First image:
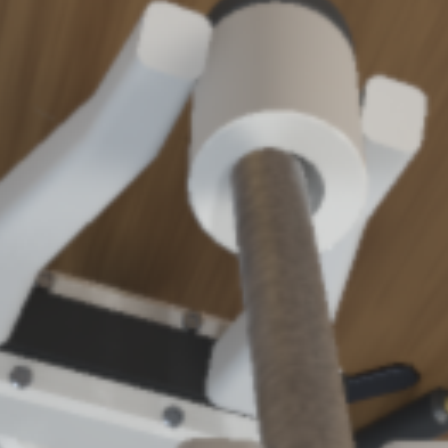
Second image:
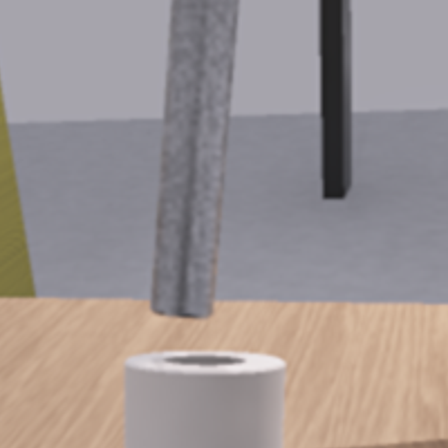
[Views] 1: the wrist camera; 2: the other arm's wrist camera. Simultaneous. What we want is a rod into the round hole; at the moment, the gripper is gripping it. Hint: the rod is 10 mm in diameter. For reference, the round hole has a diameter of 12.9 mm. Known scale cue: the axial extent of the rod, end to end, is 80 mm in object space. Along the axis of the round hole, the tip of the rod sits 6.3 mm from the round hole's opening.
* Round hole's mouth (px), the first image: (278, 190)
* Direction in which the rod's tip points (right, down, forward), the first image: [-0.12, -0.68, 0.72]
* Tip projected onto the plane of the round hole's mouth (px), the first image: (266, 151)
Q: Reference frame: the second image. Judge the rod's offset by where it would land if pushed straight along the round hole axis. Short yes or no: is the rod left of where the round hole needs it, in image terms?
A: Yes
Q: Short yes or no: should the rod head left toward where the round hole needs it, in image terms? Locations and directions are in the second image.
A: No
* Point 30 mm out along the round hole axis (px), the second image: (206, 155)
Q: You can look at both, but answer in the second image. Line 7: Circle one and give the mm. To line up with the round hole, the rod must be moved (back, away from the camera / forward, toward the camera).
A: Forward, toward the camera, 5.4 mm
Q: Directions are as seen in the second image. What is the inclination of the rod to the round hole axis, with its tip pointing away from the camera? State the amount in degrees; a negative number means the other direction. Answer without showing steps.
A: -1
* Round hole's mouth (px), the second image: (204, 360)
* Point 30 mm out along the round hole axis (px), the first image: (282, 326)
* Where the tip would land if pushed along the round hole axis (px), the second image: (181, 355)
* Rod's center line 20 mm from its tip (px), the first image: (280, 267)
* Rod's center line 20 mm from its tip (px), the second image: (191, 184)
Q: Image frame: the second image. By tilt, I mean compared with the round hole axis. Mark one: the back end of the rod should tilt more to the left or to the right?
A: left
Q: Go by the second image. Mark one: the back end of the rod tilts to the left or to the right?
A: right
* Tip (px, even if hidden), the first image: (266, 177)
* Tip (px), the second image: (181, 316)
